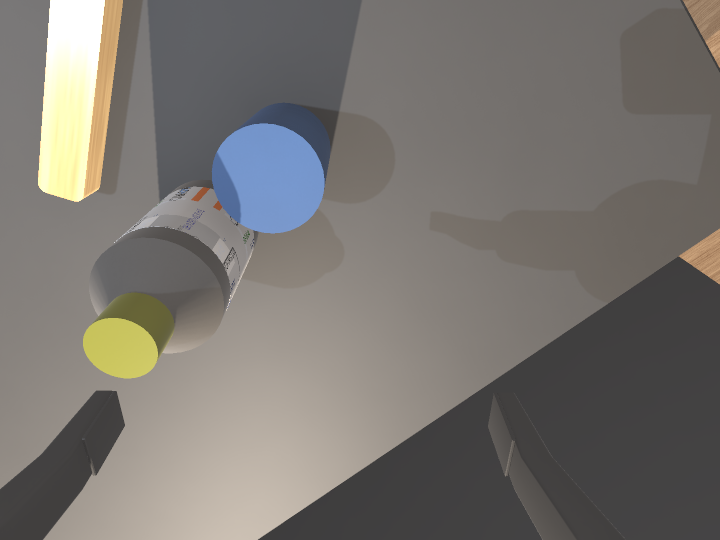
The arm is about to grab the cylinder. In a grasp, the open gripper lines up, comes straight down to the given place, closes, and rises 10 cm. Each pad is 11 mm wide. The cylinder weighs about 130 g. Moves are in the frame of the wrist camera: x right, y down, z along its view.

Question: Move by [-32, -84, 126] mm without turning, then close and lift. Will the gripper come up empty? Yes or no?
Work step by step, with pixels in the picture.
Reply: Open fingertips: [179, 168] and [360, 171]
Their height above the table: 44 mm
Way in: clear.
The fingers overlap it by 25 mm from their tips.
Width at the pads: 50 mm
Once gripped, the pads press on it head-on.
Weight: about 130 g
Center of mass: [278, 162], 1 mm horizontally from the middle of where it's gripped
The pads can hold that.
Answer: No
